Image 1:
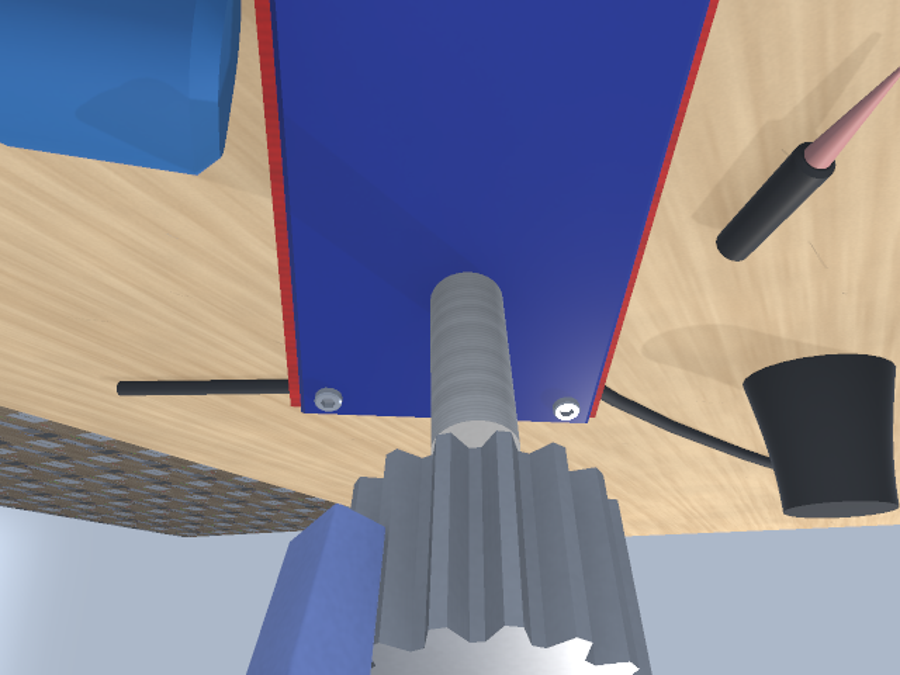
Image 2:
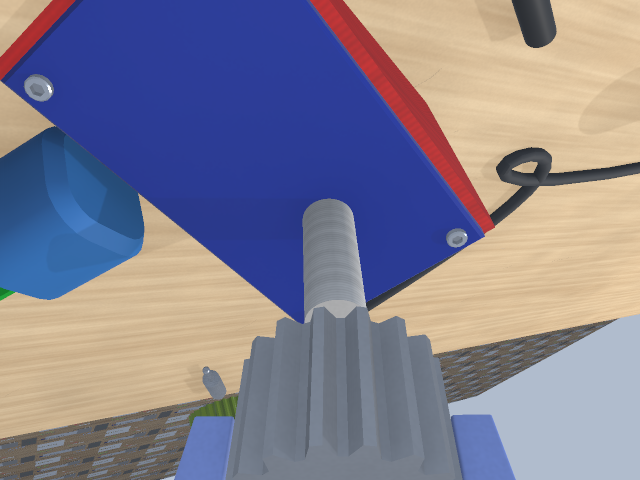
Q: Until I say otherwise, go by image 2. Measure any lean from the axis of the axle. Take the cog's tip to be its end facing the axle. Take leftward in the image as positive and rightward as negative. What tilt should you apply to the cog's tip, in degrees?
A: 3°
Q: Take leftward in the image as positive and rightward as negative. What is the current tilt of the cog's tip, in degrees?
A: -3°
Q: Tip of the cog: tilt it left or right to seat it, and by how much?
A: Left by 3°
